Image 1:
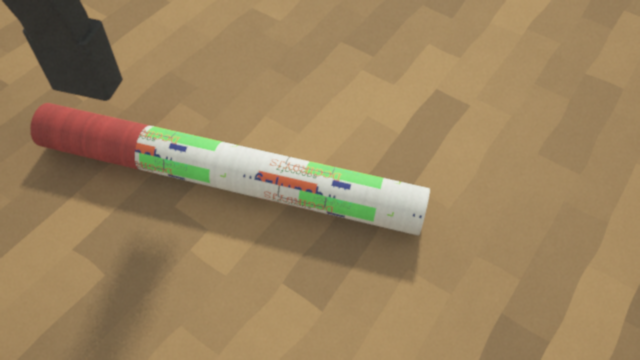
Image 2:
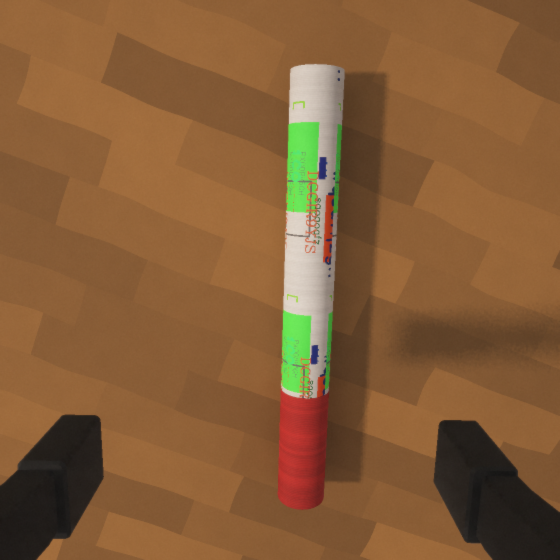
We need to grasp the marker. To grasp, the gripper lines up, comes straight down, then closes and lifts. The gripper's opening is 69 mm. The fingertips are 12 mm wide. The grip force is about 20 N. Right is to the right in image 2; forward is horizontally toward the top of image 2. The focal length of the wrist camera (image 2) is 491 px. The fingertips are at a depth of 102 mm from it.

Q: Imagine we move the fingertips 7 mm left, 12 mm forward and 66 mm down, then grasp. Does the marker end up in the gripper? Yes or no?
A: Yes
